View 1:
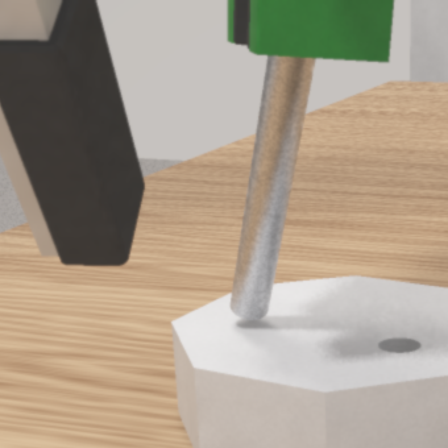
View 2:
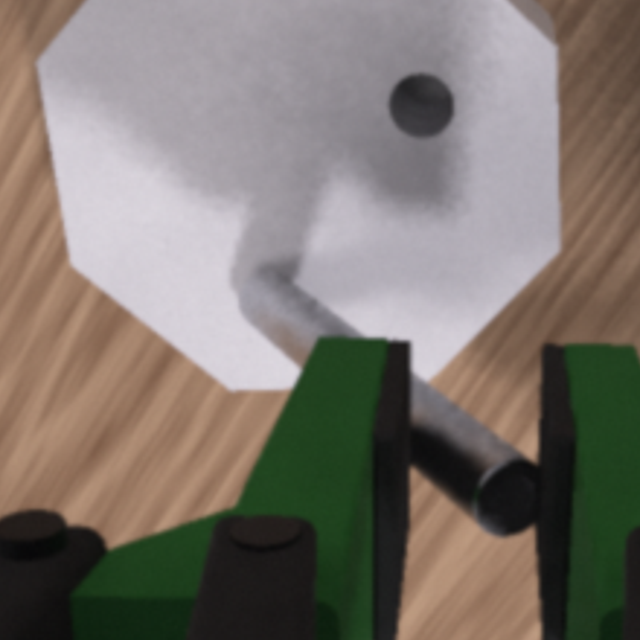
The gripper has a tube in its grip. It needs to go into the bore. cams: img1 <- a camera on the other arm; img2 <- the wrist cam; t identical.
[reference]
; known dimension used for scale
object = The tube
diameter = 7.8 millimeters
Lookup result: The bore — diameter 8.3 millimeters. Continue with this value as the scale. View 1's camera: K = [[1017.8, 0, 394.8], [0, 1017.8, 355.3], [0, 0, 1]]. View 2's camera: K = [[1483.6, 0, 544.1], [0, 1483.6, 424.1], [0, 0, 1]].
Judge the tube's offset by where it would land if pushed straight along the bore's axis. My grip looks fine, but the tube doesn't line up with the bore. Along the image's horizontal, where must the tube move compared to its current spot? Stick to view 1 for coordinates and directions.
To the right of it.
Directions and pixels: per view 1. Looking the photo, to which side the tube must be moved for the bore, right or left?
Right
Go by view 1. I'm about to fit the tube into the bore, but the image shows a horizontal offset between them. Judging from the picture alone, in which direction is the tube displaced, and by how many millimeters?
Left, 29.0 mm.
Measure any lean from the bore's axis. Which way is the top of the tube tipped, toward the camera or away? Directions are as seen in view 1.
toward
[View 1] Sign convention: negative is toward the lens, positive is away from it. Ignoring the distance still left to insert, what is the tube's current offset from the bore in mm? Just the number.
13.9
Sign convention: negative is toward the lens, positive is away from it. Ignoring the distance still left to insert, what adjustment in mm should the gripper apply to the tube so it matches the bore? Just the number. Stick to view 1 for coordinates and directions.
-13.9
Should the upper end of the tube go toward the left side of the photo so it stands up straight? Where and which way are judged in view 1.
Yes
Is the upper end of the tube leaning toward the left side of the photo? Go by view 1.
No
